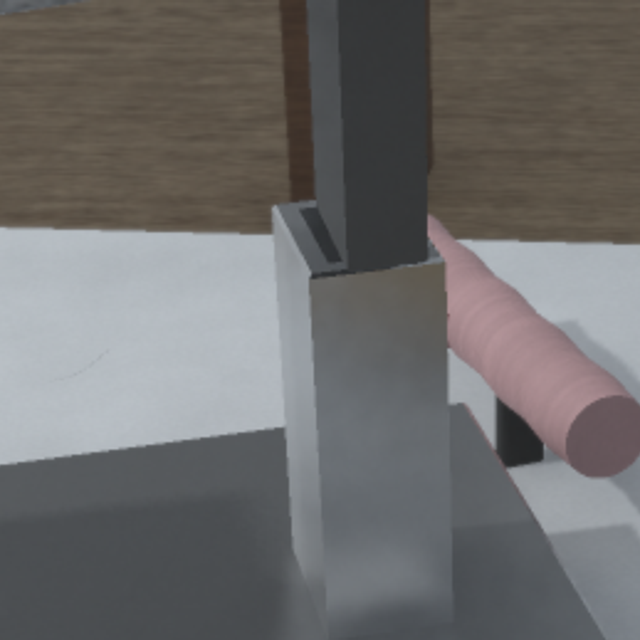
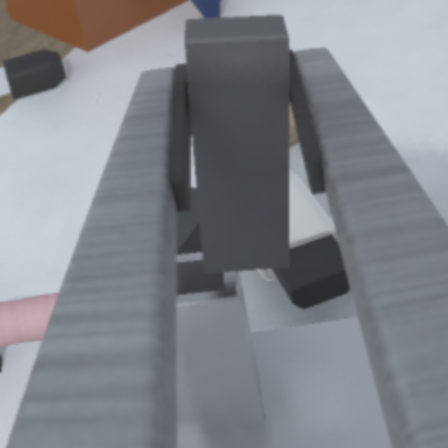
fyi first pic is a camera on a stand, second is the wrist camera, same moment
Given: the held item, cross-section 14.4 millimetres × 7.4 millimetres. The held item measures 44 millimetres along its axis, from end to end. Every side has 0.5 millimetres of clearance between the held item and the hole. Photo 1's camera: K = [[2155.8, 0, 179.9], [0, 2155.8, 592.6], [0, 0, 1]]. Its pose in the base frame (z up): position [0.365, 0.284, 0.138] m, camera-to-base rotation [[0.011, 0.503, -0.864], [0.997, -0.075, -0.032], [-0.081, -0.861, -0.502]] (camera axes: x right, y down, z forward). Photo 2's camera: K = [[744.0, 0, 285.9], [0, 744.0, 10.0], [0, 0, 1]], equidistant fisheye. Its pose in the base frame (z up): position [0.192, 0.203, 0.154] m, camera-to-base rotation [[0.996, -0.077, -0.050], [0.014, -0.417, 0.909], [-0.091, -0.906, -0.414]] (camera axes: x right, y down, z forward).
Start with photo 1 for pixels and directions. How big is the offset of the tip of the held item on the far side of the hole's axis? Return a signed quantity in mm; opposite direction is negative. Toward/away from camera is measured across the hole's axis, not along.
-12.0
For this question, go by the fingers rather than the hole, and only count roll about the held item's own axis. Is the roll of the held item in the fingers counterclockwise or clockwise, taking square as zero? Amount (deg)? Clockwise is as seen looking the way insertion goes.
0.0°
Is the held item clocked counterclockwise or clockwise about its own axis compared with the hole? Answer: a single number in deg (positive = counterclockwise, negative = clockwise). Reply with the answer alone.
0.0
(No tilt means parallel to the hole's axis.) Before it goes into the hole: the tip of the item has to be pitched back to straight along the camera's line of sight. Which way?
Toward the lens
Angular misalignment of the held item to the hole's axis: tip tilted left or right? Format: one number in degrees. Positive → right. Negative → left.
-0.4
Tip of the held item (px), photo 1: [370, 236]
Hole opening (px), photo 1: [355, 230]
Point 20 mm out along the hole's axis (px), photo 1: [346, 28]
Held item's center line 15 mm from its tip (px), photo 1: [366, 82]
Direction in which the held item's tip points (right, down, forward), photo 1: [0.08, 0.81, 0.58]
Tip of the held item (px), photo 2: [245, 257]
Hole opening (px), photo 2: [180, 278]
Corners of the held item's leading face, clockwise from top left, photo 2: [206, 247], [282, 242], [286, 267], [207, 273]
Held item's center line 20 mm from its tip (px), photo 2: [241, 165]
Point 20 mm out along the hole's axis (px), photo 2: [159, 190]
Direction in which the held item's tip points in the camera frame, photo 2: [0.00, 0.91, 0.42]
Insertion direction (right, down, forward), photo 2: [0.09, 0.91, 0.41]
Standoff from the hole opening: 3.9 mm
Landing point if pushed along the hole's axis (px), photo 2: [248, 273]
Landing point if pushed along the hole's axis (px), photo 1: [372, 275]
